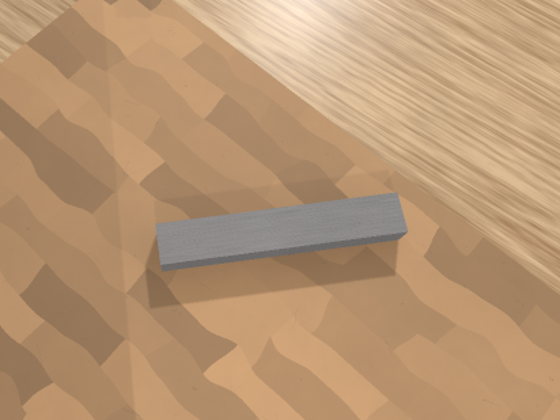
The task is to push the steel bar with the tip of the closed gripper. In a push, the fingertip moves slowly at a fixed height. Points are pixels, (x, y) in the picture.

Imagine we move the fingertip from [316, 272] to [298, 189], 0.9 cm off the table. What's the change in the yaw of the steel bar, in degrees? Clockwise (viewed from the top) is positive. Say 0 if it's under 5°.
-31
